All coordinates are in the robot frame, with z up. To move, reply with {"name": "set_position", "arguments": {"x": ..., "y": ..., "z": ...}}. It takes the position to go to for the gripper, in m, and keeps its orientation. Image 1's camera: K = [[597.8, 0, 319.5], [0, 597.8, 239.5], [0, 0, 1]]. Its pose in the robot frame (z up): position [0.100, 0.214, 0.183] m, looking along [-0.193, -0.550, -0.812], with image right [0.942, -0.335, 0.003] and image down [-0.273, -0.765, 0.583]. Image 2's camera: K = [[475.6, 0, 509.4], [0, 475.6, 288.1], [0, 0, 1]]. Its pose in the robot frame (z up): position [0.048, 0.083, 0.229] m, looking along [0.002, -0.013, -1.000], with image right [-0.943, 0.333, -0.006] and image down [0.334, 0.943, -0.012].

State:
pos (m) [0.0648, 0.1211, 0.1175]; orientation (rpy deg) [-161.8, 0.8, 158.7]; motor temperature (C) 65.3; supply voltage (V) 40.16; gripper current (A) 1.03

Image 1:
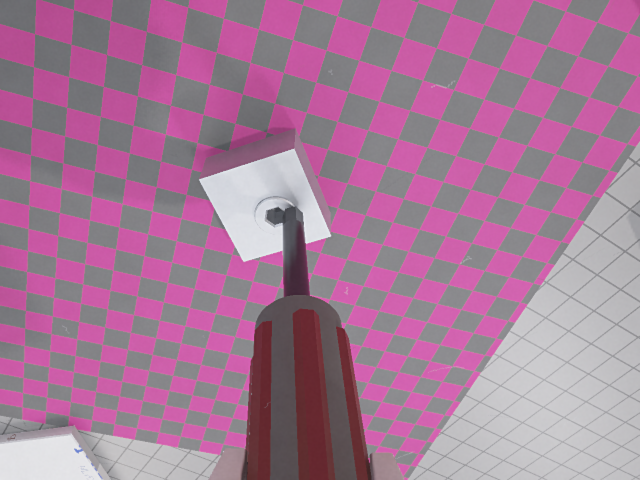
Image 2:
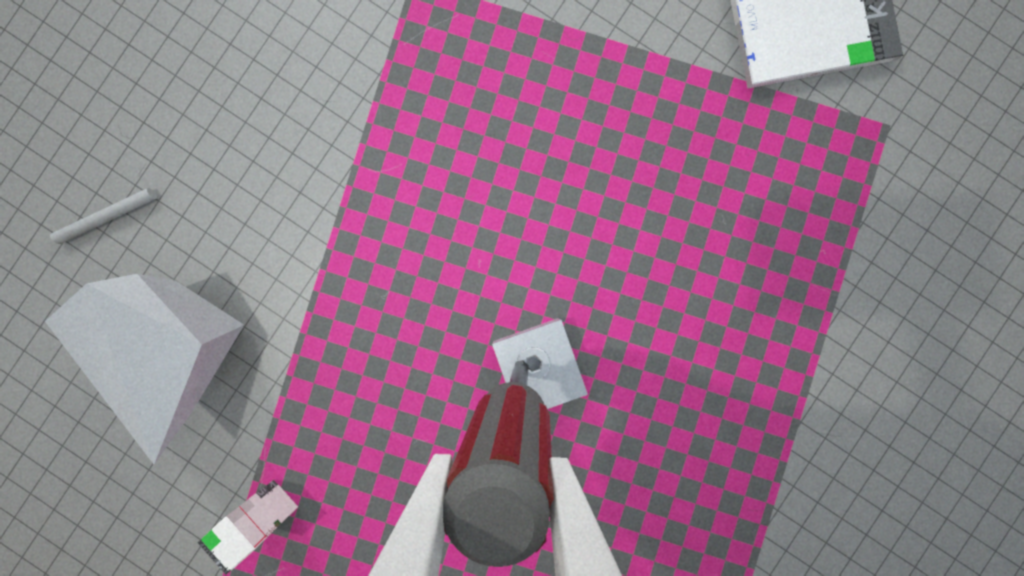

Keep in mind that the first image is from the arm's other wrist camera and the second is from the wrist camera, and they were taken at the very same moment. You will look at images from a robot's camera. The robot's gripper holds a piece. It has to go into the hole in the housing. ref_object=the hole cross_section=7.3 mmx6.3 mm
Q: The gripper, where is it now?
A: [0.0648, 0.1211, 0.1175]
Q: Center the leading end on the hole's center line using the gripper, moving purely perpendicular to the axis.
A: {"name": "set_position", "arguments": {"x": 0.0592, "y": 0.1218, "z": 0.1175}}
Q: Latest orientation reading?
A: [-161.8, 0.8, 158.7]
